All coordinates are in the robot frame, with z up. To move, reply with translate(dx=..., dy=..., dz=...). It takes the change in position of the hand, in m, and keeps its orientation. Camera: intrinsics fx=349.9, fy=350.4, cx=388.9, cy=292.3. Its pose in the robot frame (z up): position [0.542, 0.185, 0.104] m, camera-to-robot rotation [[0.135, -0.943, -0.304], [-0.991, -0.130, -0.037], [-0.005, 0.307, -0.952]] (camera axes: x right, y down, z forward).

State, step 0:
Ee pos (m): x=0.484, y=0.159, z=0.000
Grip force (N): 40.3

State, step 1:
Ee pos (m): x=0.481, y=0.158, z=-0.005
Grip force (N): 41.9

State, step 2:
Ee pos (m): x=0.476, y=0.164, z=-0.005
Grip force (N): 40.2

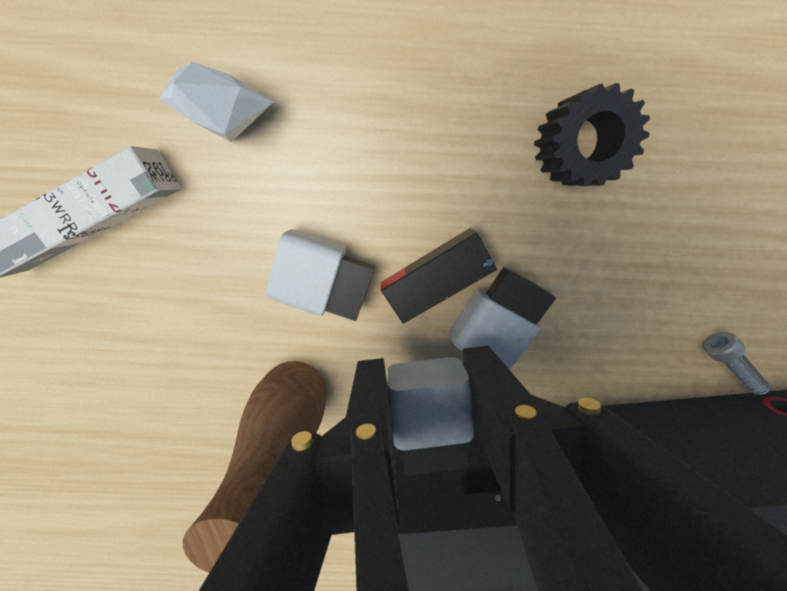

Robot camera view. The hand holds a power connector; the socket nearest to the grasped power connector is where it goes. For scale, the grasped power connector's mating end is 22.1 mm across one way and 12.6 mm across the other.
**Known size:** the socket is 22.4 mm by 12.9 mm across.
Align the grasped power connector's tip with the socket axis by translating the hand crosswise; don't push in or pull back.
translate(dx=0.005, dy=-0.021, dz=-0.002)

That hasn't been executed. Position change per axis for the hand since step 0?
x=-0.008, y=0.005, z=-0.005

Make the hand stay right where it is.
translate(dx=0.000, dy=0.000, dz=0.000)
